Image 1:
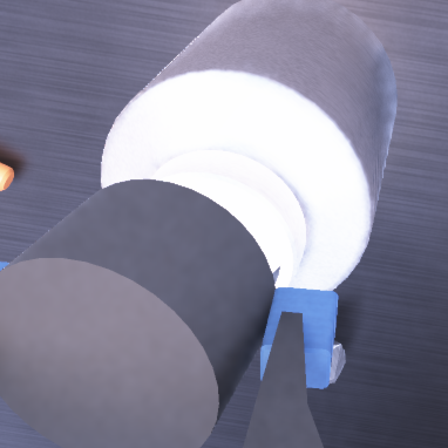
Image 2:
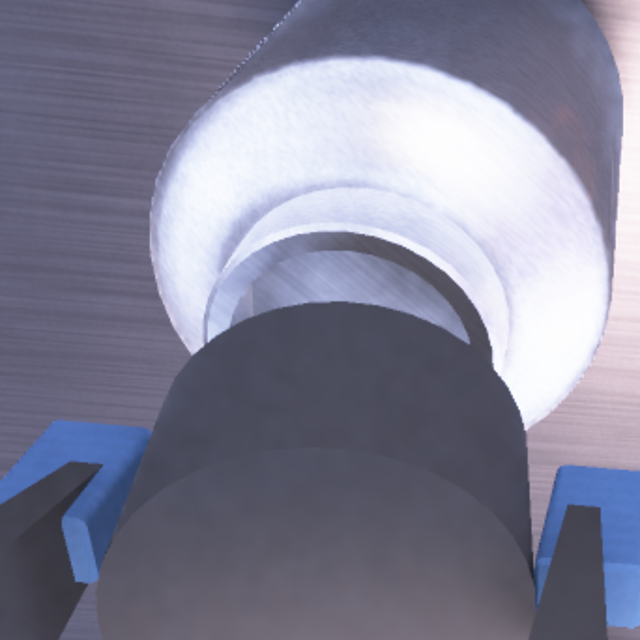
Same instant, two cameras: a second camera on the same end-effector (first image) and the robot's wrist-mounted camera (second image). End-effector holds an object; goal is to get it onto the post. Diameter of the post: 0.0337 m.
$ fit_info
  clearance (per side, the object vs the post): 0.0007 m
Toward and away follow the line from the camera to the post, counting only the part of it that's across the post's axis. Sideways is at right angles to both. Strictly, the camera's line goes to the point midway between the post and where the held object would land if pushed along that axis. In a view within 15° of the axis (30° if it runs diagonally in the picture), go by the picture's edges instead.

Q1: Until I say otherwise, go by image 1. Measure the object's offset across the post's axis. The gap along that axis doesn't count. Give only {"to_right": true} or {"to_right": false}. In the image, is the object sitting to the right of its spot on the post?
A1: {"to_right": false}
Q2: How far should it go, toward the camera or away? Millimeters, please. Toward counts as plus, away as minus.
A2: -2 mm
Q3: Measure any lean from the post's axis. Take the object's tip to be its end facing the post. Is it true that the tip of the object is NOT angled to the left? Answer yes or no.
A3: yes
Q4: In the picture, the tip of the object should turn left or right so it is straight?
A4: left
